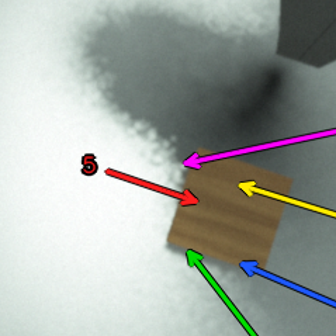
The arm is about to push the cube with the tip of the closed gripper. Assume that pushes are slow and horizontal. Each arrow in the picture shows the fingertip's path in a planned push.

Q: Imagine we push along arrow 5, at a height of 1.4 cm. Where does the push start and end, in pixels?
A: From [107, 171] to [195, 201]

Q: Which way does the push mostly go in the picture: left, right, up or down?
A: right

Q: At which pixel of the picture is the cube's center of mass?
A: [225, 211]

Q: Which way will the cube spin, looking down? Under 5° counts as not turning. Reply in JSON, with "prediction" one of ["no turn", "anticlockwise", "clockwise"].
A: {"prediction": "no turn"}
